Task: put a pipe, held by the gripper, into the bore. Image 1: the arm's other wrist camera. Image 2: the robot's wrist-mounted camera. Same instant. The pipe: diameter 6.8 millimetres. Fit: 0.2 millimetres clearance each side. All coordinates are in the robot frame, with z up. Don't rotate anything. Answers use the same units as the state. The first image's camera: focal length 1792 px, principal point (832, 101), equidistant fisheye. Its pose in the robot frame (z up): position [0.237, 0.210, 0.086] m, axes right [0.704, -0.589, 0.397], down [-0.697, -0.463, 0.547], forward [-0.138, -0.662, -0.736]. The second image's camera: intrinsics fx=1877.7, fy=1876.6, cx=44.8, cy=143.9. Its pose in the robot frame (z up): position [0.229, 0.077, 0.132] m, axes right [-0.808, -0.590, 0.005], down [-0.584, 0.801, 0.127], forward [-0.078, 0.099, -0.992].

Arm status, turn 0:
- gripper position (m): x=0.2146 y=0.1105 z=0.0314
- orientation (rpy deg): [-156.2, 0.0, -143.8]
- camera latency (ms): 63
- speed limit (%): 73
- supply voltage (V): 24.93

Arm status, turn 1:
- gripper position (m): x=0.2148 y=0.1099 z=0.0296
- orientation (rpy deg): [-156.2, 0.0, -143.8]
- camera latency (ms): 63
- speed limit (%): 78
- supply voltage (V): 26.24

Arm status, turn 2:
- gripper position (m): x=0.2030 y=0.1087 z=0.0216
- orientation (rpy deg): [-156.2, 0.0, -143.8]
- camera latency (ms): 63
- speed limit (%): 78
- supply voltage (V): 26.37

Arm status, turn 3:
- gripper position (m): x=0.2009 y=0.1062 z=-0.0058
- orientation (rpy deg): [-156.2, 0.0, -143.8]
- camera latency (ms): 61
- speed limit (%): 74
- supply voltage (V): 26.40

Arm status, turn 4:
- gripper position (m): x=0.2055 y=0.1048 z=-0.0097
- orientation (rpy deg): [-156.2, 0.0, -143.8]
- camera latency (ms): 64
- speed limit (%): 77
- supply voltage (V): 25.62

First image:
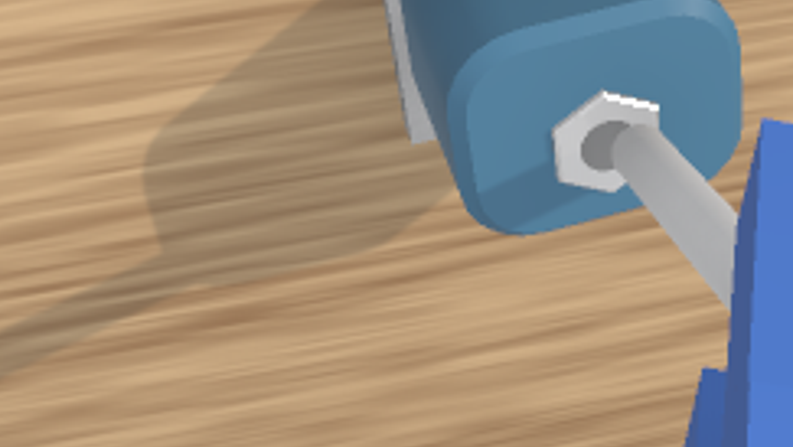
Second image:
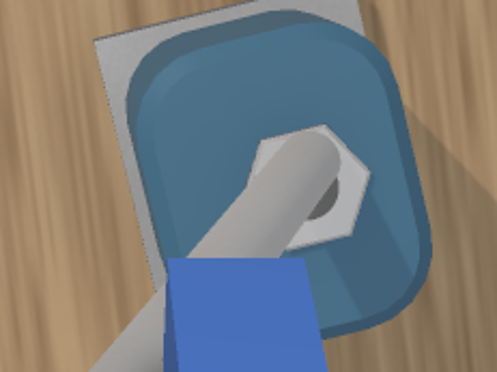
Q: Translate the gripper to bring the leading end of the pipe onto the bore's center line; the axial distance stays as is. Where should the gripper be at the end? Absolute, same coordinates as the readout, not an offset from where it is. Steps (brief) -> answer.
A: Now at x=0.2055 y=0.1048 z=-0.0097
Move by x=-0.0019 y=0.0028 z=0.0000
x: 0.2055 - 0.0019 = 0.2036
y: 0.1048 + 0.0028 = 0.1076
z: -0.0097 + 0.0000 = -0.0097
Answer: x=0.2036 y=0.1076 z=-0.0097
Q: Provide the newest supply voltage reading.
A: 25.62 V
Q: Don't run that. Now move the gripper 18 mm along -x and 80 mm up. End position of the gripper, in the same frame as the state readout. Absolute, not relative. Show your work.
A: Now at x=0.2055 y=0.1048 z=-0.0097
Move by x=-0.0180 y=0.0000 z=0.0800
x: 0.2055 - 0.0180 = 0.1875
y: 0.1048 + 0.0000 = 0.1048
z: -0.0097 + 0.0800 = 0.0703
Answer: x=0.1875 y=0.1048 z=0.0703
